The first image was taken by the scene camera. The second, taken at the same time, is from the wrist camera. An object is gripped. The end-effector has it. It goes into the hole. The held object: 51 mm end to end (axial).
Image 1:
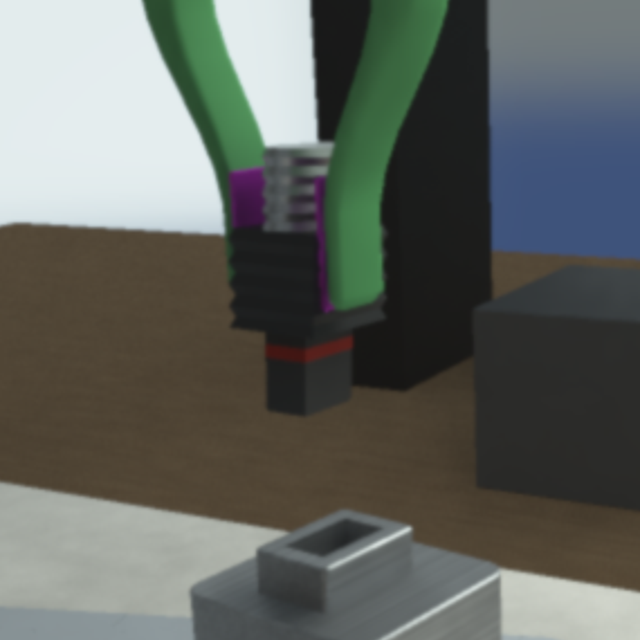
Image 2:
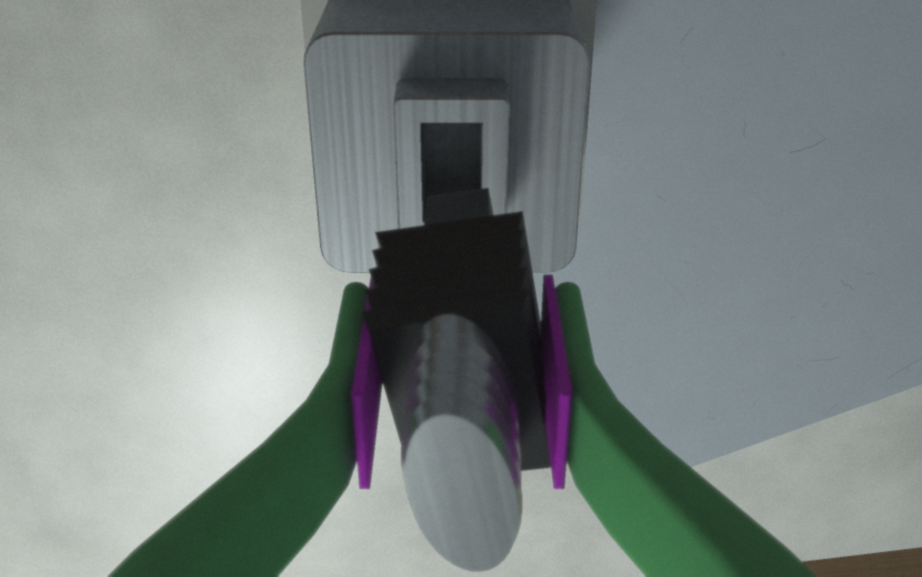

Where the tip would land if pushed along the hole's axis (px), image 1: (317, 537)
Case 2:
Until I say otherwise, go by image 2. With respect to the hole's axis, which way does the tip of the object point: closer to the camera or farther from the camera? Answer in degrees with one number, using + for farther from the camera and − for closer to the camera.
-4
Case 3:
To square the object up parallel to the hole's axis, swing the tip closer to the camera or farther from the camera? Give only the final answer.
Farther
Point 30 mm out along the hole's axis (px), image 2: (449, 257)
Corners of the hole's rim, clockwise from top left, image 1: (283, 546), (345, 518), (384, 528), (323, 557)
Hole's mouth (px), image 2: (451, 174)
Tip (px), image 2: (467, 239)
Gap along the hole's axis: 28.7 mm
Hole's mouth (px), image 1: (334, 537)
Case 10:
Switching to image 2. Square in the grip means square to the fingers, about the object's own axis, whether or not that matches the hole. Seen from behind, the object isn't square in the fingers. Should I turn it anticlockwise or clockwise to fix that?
clockwise
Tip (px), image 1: (309, 406)
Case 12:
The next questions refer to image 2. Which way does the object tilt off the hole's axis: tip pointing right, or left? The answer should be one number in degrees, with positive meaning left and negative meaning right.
-1
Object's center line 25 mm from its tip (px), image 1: (309, 282)
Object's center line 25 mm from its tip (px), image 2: (465, 344)
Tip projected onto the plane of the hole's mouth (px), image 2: (467, 162)
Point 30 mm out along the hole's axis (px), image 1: (326, 399)
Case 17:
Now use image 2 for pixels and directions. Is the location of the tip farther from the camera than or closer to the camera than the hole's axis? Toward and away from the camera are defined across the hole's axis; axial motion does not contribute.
Closer
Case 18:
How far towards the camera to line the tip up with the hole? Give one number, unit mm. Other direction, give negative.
-2.4
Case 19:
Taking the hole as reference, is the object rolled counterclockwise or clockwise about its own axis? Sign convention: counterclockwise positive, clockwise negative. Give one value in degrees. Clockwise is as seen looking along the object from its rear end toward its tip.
10
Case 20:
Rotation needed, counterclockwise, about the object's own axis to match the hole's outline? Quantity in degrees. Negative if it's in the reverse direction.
-10
